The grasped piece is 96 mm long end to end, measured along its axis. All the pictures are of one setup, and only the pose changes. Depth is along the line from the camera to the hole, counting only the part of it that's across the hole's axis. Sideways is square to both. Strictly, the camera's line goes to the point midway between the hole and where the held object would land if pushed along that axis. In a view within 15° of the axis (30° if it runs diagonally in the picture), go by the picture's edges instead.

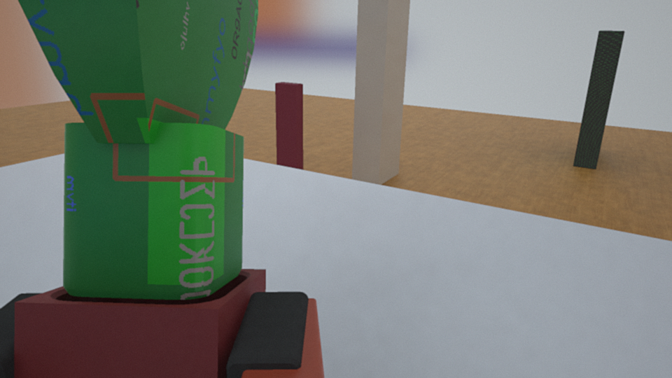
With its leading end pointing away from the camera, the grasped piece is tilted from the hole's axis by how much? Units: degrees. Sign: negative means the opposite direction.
0
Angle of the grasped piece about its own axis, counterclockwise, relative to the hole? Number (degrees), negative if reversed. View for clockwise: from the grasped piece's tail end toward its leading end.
0
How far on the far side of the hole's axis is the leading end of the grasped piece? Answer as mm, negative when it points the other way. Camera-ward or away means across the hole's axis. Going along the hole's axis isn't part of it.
0.0
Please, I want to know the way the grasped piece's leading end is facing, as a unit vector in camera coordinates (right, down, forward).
[-0.01, 1.00, 0.00]
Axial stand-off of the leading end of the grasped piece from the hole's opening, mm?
0.1 mm

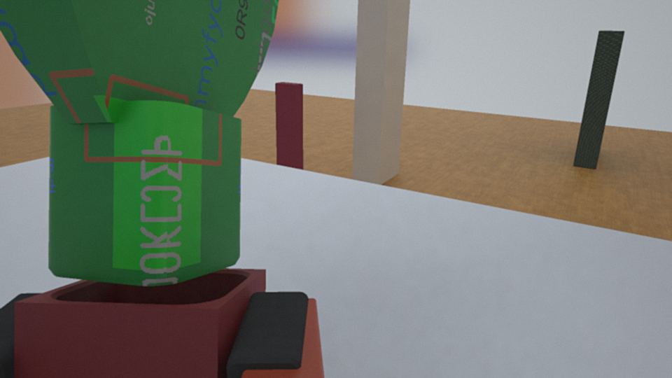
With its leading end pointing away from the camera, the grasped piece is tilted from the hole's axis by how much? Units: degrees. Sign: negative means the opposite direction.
0
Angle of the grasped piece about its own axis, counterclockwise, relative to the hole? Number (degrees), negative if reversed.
-14
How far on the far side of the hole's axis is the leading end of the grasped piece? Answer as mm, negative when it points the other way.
-1.2
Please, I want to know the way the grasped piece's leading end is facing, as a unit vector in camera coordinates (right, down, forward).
[-0.01, 1.00, 0.00]
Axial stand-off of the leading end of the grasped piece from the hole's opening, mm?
2.8 mm

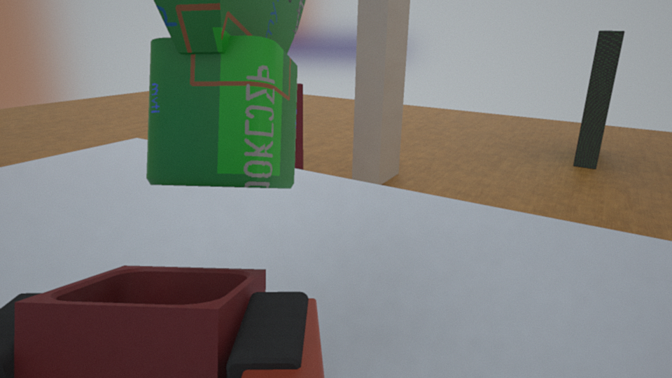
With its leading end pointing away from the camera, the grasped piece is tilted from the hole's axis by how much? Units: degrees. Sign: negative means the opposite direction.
-1
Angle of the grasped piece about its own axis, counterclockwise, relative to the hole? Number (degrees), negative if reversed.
-5
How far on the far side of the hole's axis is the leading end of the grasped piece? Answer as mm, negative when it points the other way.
8.8
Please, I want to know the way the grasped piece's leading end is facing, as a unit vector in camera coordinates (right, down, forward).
[-0.03, 1.00, -0.01]
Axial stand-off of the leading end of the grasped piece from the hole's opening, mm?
16.1 mm

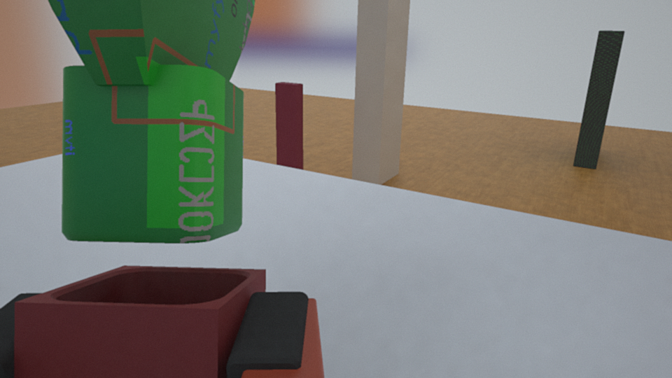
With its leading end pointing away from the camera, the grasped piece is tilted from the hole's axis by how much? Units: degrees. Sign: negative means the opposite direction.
0
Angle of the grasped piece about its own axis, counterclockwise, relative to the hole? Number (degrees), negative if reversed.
0
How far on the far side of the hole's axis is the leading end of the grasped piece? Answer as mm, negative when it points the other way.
-0.5
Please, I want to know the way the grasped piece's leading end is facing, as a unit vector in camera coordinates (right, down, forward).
[-0.01, 1.00, 0.00]
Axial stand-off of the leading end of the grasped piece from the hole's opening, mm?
8.3 mm

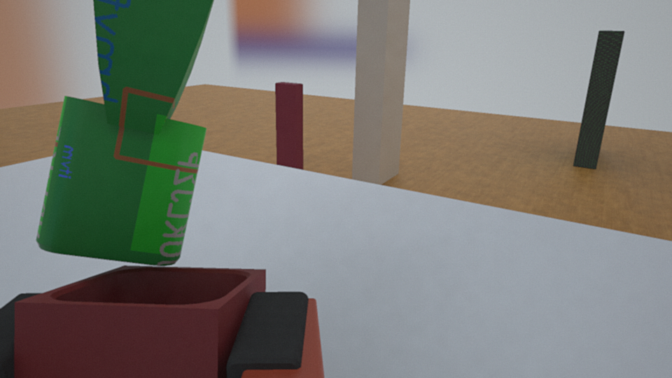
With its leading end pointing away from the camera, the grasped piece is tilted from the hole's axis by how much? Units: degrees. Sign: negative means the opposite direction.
5
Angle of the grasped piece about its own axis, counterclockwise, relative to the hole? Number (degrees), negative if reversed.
24
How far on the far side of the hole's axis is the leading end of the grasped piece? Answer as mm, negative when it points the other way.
14.2
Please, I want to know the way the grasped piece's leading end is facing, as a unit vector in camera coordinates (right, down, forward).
[-0.21, 0.98, 0.02]
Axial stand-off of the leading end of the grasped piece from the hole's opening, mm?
4.7 mm

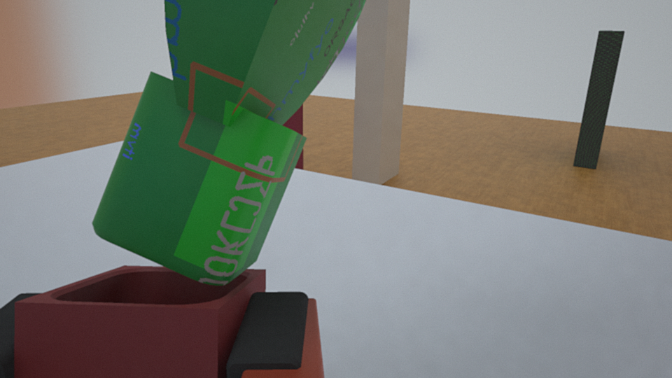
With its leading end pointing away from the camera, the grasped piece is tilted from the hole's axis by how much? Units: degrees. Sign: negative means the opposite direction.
10
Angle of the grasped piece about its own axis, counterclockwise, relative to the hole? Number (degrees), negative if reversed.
0
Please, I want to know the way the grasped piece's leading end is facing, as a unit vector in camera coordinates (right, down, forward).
[-0.38, 0.92, 0.05]
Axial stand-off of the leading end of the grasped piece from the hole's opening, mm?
5.9 mm
